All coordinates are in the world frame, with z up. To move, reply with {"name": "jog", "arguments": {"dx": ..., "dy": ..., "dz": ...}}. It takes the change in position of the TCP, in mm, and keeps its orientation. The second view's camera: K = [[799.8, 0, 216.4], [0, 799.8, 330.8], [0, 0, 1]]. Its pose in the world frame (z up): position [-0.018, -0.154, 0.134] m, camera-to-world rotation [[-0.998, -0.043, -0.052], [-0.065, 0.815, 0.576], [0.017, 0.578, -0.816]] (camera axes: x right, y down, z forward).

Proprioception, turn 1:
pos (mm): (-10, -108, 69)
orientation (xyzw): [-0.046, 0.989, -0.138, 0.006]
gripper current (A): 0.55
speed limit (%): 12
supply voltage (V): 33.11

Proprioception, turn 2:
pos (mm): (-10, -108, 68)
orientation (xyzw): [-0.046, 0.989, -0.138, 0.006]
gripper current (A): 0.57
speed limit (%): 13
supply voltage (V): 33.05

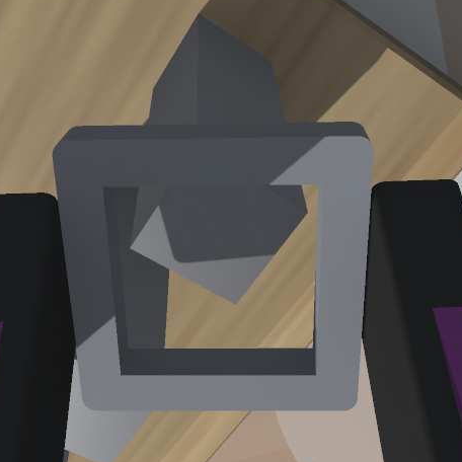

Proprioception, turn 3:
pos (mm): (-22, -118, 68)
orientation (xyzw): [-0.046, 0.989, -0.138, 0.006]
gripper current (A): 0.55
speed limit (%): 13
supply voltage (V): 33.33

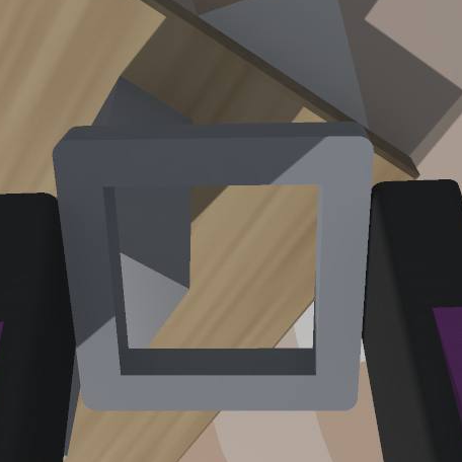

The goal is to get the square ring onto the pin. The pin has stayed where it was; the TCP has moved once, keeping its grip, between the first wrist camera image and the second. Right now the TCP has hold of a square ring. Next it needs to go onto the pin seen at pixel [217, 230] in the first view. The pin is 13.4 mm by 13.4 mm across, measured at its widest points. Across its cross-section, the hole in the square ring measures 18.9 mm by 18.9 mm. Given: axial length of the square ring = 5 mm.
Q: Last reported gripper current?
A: 0.55 A

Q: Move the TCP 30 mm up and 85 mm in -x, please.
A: {"name": "jog", "arguments": {"dx": -85, "dy": 0, "dz": 30}}
